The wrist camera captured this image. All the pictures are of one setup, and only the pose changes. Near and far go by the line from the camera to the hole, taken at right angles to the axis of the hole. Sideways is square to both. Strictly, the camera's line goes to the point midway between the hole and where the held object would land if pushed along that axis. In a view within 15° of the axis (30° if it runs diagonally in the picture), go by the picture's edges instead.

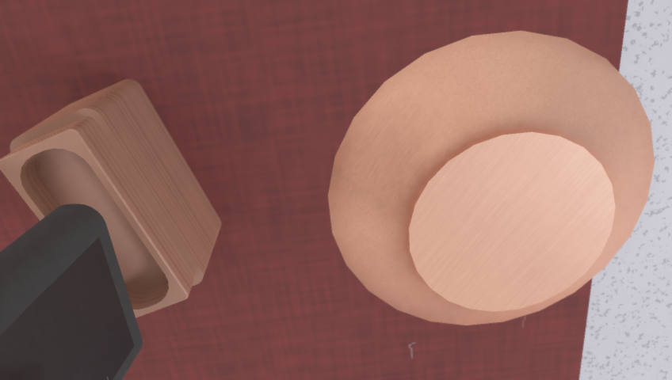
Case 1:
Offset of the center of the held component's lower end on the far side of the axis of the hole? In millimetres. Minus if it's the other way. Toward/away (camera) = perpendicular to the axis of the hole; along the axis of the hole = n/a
4
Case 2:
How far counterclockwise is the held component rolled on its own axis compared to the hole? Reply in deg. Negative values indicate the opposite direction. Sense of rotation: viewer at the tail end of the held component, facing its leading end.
-18
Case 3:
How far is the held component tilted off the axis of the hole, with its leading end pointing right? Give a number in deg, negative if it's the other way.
6
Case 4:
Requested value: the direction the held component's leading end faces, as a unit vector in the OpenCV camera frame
[0.09, -0.42, 0.90]

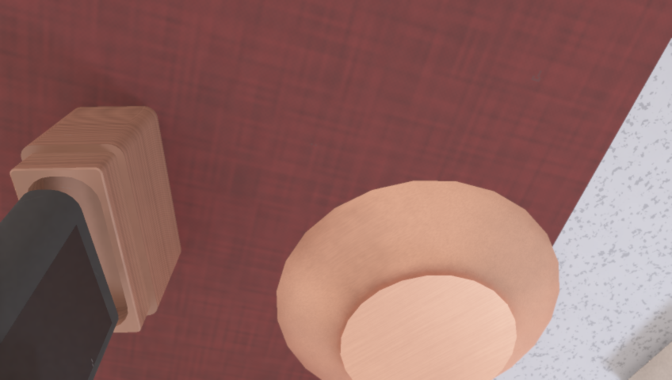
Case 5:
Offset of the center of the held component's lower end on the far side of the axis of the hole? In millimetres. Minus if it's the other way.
-9
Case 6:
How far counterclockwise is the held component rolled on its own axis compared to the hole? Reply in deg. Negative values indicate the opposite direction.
0
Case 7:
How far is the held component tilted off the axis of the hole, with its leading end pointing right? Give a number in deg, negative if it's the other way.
-4
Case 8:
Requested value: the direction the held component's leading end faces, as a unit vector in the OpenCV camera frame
[-0.03, -0.56, 0.83]
